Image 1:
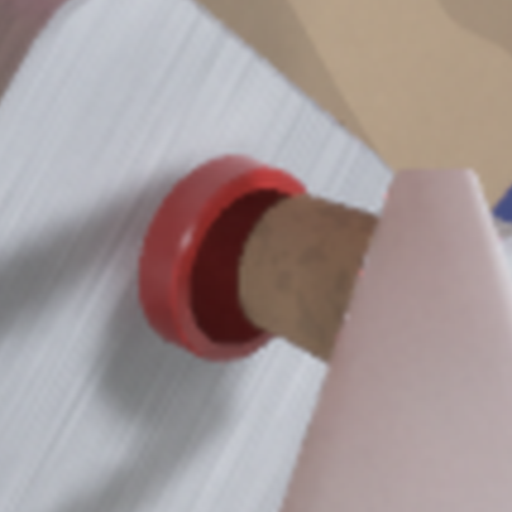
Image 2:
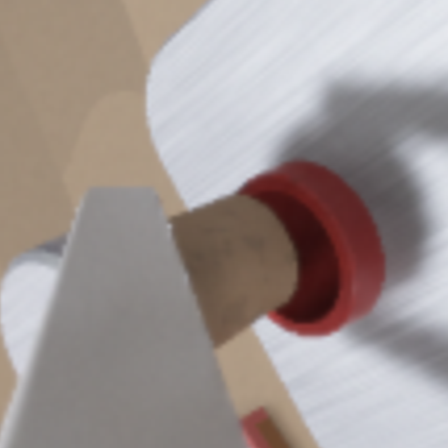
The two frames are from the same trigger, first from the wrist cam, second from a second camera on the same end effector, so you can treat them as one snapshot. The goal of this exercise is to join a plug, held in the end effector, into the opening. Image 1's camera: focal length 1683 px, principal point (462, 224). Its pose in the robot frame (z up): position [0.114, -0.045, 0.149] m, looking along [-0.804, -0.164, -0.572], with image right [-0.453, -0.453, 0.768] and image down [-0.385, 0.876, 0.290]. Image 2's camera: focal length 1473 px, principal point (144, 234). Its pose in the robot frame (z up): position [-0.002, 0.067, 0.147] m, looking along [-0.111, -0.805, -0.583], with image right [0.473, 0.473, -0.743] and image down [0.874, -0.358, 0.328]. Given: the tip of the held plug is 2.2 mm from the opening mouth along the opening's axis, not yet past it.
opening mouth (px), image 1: (250, 267)
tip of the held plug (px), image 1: (292, 262)
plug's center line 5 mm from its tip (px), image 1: (327, 278)
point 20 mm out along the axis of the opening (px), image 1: (404, 335)
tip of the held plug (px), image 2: (250, 251)
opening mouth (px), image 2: (286, 257)
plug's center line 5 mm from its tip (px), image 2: (219, 268)
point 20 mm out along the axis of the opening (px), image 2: (153, 322)
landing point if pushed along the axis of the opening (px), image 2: (263, 245)
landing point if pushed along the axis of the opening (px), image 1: (276, 256)
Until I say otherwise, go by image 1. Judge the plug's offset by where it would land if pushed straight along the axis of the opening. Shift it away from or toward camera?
Toward
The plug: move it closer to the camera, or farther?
Closer
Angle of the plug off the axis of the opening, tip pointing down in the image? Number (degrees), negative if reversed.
0
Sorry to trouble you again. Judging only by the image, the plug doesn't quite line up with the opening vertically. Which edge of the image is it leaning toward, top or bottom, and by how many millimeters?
Top, 2.0 mm
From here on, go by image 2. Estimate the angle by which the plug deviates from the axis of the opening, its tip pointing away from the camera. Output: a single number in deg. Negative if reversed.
0
